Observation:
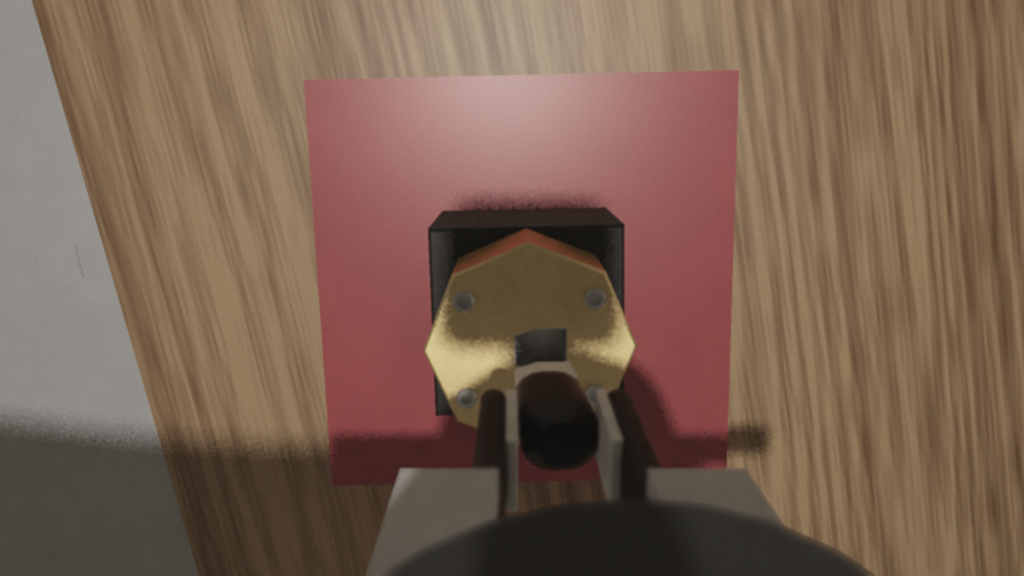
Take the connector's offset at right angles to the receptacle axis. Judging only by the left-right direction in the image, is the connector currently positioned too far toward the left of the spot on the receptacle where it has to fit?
Yes
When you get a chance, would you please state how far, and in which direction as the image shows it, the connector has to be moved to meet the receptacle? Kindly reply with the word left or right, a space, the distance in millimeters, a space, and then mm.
right 0.8 mm
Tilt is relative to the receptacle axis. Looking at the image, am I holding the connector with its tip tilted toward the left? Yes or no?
Yes
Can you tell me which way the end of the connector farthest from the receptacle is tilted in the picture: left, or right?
Right
